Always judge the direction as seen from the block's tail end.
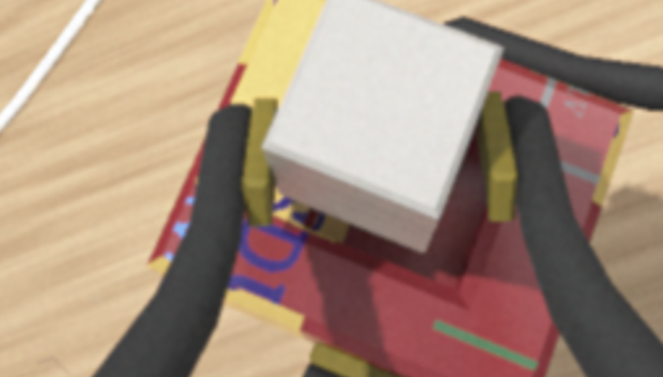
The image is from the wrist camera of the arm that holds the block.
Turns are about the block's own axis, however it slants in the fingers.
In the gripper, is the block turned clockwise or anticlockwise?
clockwise
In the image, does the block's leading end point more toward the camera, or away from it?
away
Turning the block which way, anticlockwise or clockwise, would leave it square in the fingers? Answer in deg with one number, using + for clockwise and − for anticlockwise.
-23
